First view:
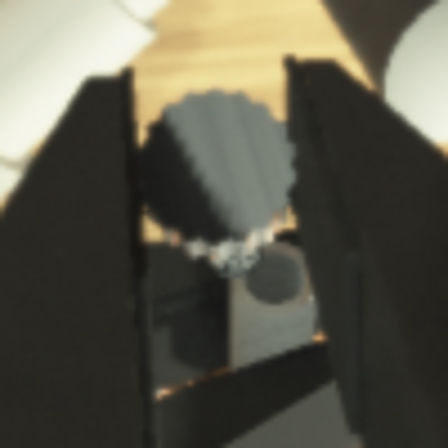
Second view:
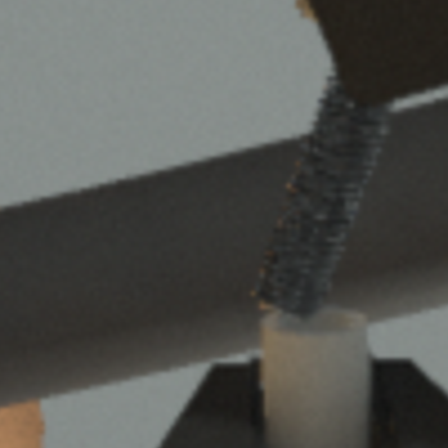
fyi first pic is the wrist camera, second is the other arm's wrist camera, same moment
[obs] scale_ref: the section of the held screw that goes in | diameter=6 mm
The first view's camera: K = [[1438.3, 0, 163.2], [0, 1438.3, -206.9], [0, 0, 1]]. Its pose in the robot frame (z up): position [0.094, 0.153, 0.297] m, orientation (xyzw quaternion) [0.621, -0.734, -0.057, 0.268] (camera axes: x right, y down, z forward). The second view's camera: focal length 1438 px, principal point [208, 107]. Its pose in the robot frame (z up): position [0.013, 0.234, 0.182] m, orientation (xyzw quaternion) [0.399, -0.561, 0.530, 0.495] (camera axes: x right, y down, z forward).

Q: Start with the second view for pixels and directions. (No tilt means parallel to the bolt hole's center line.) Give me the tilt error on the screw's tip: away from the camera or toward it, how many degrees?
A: Away from the camera, 8.9°
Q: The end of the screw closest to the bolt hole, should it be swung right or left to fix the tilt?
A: It should be swung right.
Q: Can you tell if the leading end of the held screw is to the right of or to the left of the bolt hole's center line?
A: Left
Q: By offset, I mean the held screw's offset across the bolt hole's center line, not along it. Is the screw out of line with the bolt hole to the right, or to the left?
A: left
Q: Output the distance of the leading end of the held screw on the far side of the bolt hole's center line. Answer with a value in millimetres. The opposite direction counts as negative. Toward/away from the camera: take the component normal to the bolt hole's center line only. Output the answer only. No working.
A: -3.6
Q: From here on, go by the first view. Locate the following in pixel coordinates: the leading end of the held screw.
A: [234, 250]
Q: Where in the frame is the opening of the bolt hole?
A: [273, 277]
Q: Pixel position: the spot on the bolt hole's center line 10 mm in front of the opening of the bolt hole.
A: [274, 218]
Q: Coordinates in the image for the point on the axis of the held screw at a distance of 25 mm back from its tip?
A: [218, 177]
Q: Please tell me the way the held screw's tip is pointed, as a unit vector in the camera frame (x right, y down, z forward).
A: [0.10, 0.53, 0.84]
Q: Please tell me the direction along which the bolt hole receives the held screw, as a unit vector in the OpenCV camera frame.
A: [0.03, 0.80, 0.60]
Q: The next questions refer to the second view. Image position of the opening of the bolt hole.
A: [314, 320]
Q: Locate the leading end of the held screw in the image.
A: [285, 303]
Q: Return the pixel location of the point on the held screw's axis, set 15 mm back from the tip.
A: [344, 138]
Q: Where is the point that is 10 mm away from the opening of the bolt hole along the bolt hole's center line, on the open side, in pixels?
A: [312, 205]
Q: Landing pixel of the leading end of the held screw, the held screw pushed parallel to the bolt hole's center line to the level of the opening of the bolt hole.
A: [286, 332]
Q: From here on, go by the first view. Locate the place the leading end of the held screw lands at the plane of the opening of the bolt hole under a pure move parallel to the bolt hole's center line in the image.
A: [234, 265]
